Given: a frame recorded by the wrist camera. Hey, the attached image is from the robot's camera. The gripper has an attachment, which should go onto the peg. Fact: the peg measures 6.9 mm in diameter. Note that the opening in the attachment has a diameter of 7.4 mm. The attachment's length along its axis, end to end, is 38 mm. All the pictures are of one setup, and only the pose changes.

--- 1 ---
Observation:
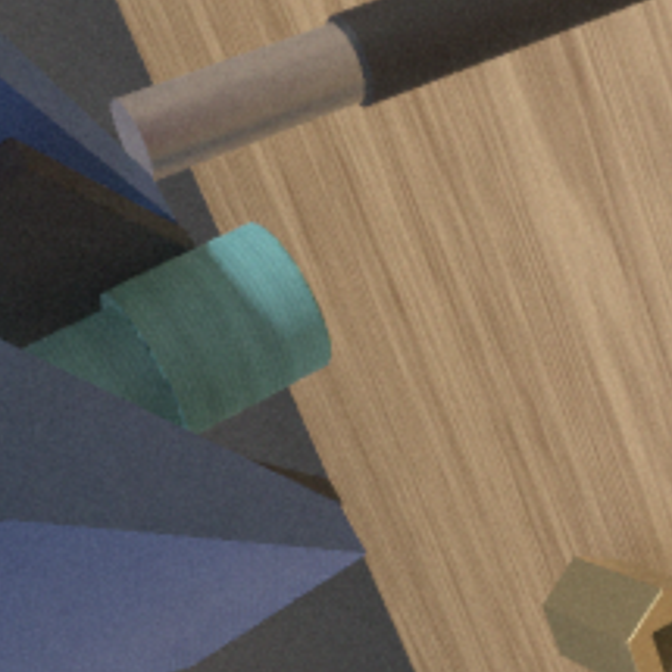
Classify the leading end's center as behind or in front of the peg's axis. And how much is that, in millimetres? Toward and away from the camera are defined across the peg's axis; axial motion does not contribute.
25 mm in front

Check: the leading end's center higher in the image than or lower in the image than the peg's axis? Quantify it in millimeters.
14 mm lower

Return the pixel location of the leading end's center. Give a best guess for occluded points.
[290, 294]

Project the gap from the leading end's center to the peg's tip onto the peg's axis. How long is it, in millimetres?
0 mm

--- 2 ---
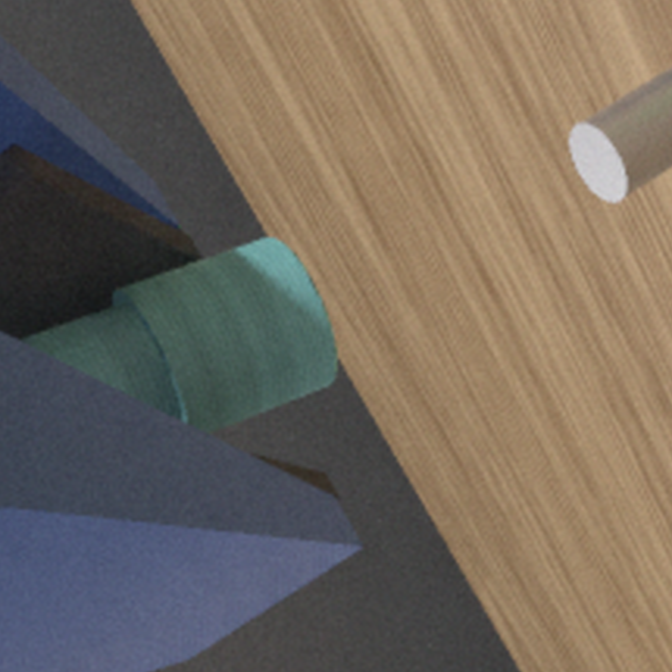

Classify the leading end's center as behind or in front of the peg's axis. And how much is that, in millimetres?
2 mm in front

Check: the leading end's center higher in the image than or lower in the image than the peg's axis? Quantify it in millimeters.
2 mm higher

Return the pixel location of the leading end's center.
[301, 311]

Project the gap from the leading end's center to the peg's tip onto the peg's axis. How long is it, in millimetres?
29 mm

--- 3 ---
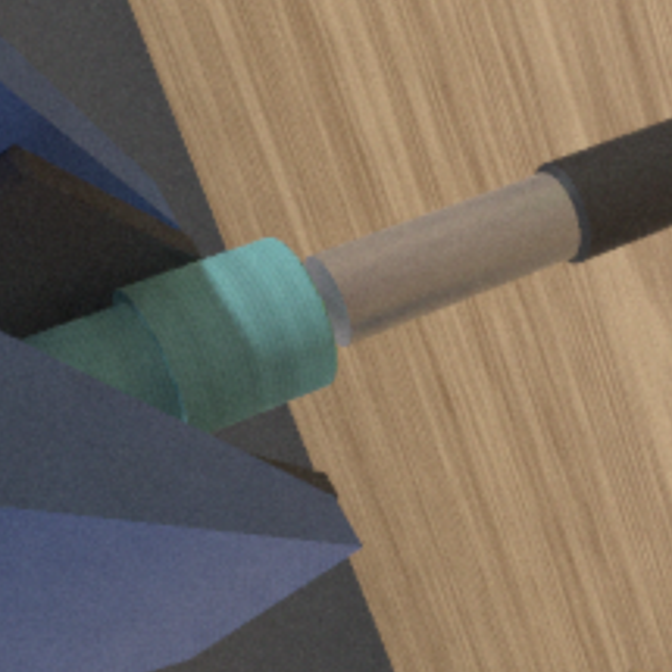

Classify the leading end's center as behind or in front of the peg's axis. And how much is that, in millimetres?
0 mm

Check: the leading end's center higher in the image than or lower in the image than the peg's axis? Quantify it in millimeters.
0 mm

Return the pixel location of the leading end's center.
[301, 311]

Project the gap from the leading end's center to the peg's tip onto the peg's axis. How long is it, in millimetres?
2 mm

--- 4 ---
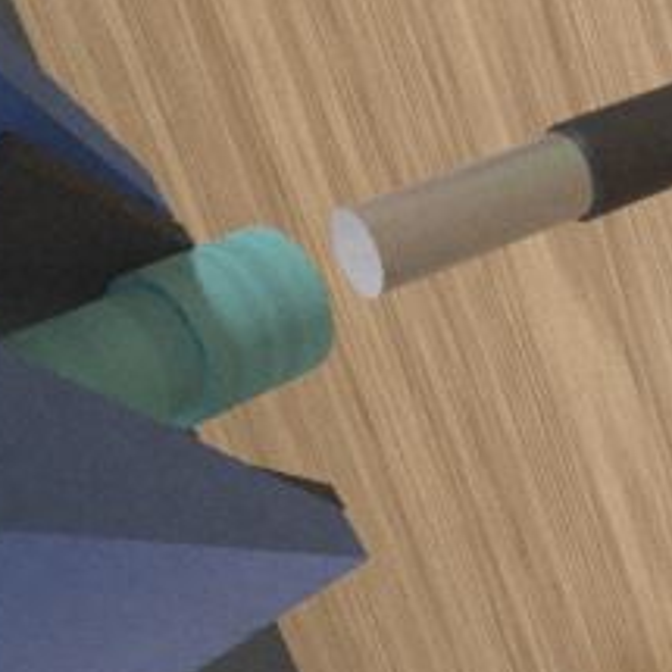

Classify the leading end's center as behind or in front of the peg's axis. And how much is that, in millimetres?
2 mm behind

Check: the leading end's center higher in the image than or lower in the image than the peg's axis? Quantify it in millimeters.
1 mm lower

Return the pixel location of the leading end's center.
[282, 299]

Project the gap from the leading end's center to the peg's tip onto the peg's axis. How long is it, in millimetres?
6 mm

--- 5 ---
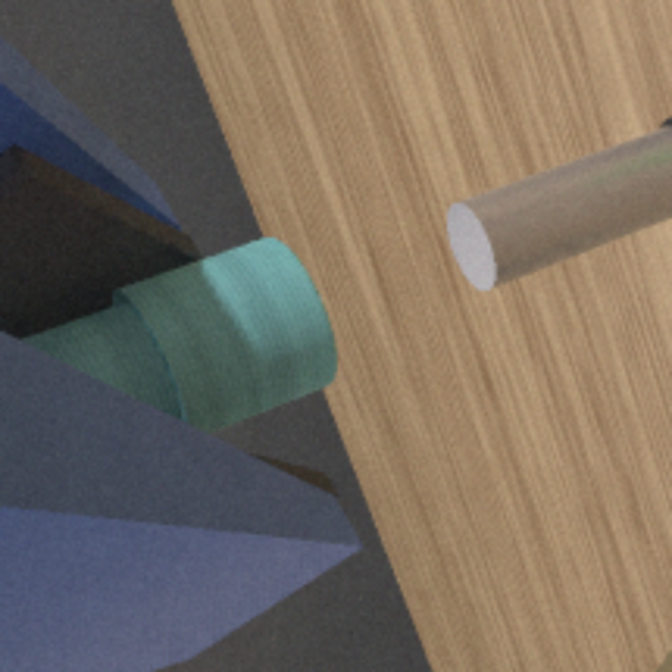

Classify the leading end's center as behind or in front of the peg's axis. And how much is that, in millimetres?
0 mm

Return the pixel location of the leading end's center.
[301, 311]

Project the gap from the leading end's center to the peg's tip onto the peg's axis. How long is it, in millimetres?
14 mm
